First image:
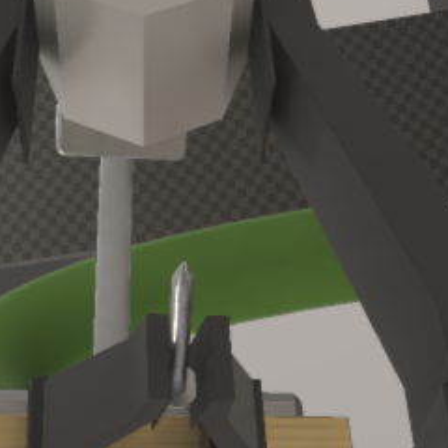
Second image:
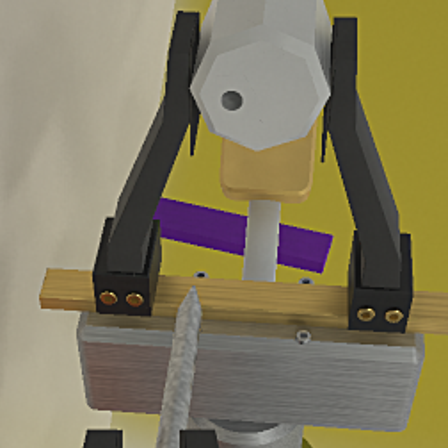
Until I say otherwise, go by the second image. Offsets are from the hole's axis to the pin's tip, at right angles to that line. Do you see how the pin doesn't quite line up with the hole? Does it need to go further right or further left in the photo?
It needs to go further right.

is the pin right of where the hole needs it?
no

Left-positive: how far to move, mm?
-2.3 mm

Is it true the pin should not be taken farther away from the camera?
No

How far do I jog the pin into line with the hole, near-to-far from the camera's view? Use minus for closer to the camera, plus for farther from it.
+2.6 mm

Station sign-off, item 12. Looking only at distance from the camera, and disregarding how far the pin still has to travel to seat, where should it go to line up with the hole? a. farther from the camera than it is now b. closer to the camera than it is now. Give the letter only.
a
